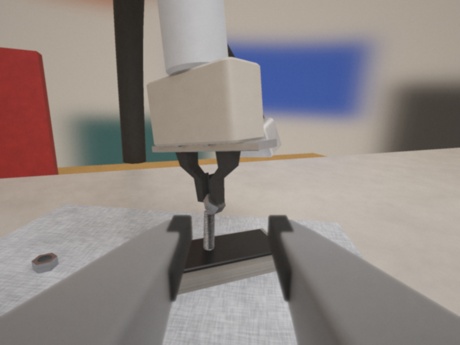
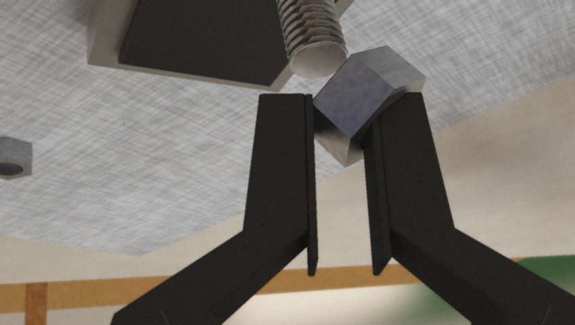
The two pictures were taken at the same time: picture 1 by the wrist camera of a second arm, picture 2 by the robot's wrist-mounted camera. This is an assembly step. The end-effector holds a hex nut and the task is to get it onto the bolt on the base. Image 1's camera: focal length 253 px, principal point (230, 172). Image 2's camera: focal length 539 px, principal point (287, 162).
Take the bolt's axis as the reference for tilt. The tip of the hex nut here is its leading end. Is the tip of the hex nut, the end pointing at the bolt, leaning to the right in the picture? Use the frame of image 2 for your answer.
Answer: No
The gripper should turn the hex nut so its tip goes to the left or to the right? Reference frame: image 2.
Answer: So the tip goes to the right.
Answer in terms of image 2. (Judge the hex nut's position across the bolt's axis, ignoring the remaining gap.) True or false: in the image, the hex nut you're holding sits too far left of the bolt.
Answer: False
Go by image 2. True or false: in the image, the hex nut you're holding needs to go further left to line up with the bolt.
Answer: True
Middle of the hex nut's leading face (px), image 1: (212, 206)
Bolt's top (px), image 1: (209, 211)
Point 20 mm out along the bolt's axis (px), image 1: (209, 189)
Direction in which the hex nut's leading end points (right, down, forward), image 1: [-0.46, 0.72, 0.52]
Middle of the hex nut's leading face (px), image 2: (346, 89)
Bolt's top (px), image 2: (319, 62)
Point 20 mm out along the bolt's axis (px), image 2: (344, 173)
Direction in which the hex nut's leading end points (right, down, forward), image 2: [-0.66, -0.66, 0.35]
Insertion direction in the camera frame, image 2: [-0.16, -0.89, 0.42]
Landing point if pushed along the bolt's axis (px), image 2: (338, 59)
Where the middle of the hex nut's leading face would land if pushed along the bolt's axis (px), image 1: (212, 212)
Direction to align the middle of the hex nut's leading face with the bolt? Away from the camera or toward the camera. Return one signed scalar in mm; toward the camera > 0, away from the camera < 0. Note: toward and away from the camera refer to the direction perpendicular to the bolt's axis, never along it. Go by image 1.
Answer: -2.3
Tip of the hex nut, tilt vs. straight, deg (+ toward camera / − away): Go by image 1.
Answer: -22°
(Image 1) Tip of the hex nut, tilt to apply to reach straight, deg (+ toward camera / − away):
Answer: 22°
